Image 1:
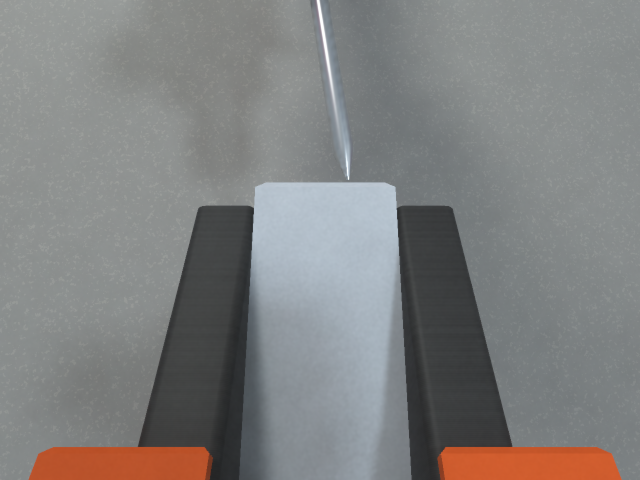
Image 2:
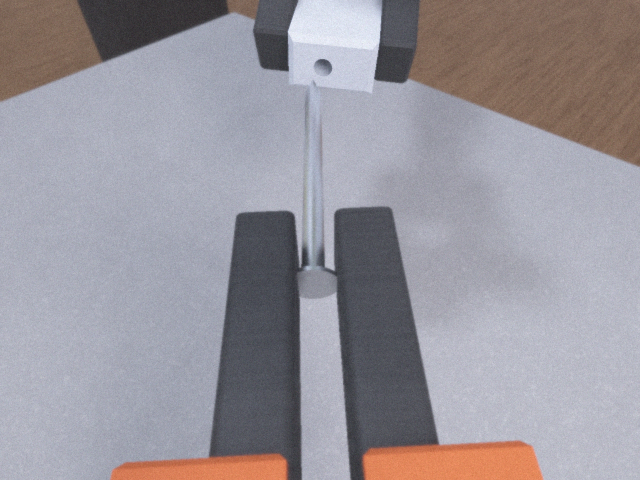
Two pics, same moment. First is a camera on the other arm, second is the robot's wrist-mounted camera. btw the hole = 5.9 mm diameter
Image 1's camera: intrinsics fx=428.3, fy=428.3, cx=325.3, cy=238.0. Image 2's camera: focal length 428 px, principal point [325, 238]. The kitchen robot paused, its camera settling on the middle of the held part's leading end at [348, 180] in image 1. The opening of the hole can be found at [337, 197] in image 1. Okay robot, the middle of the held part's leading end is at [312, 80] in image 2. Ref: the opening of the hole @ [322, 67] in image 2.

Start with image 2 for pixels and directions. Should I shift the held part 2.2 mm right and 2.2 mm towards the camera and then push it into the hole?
Not yet. Tilt the held part's tail end 7.2 deg left, pivoting on its leading end. Then make that move, and push it straight in.
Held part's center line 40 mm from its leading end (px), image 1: [325, 38]
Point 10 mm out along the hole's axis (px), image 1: [337, 156]
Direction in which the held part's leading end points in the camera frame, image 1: [0.13, 0.95, -0.30]
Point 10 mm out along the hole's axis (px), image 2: [319, 85]
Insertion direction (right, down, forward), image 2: [0.11, -0.78, 0.61]
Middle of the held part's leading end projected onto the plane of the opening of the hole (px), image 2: [314, 72]
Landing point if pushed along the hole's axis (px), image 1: [348, 200]
